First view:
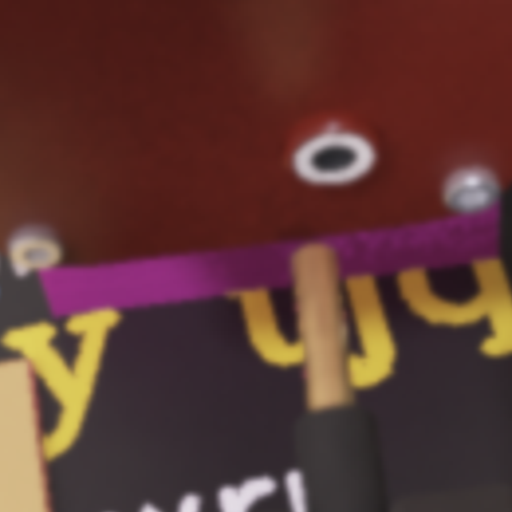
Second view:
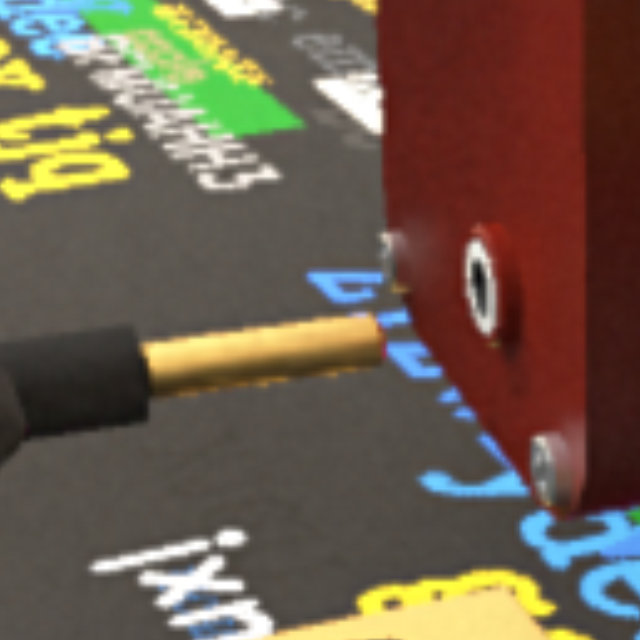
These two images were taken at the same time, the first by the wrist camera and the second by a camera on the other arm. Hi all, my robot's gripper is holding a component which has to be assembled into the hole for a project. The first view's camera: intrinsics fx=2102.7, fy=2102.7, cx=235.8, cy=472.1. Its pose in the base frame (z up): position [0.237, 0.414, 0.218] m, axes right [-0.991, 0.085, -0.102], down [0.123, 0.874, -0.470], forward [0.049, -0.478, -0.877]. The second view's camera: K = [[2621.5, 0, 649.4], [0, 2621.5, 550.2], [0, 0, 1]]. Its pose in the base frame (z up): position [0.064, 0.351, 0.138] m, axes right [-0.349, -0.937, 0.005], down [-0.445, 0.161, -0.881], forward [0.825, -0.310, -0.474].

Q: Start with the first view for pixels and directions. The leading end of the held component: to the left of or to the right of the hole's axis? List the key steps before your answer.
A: Leading end at (313, 252), hole at (333, 158)
Gap along the axis ≈ 6.9 mm
Pushed straight in, it lands at (305, 190)
Its miss has a component of 31.8 px to the left
Scale that way ≈ 11.03 px/mm
Offset = 31.8 / 11.03 = 2.9 mm
Final answer: Left

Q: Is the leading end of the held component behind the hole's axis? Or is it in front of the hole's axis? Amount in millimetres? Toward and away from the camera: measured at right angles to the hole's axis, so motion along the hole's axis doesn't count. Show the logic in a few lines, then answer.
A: The first view: leading end at (313, 252), hole at (333, 158)
The second view: leading end at (381, 339), hole at (481, 287)
Let g be the gap along the axis, d the offset away from the first view's camera, and s the offset to the right in the first view
s ≈ -2.9 mm
In the first view it looks 8.1 mm out along the axis: 0.8 g + 0.6 d + 0.01 s = 8.1
In the second view it looks 2.8 mm across the axis (down is positive): 0.92 d + 0.39 s = 2.8
Solving: g = 7.0 mm, d = 4.3 mm
Final answer: 4.3 mm behind
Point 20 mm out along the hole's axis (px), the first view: (358, 346)
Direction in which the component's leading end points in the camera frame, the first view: [-0.09, -0.87, 0.48]
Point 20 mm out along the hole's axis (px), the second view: (210, 324)
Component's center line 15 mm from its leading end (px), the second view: (180, 367)
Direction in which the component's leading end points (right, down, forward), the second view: [0.94, -0.16, 0.31]
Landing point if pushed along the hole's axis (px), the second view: (471, 326)
